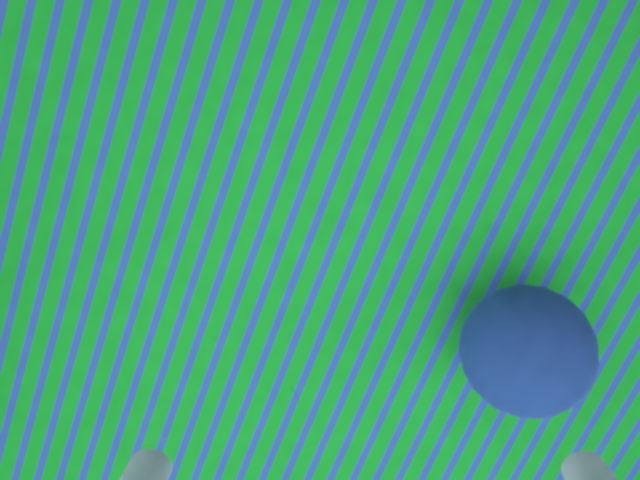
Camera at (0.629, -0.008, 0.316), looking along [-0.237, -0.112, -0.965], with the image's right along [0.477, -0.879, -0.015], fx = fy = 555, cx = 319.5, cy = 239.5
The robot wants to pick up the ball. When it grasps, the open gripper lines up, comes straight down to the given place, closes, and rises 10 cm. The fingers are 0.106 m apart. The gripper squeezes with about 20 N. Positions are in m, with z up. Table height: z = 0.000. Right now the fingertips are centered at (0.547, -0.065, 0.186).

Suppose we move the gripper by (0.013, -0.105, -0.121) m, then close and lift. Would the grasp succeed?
No.

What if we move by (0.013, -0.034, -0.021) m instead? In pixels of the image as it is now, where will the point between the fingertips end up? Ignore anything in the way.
(476, 435)

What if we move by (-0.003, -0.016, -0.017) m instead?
(402, 458)

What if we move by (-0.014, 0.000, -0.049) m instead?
(338, 405)

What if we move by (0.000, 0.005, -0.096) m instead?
(341, 317)

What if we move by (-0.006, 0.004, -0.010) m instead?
(340, 452)
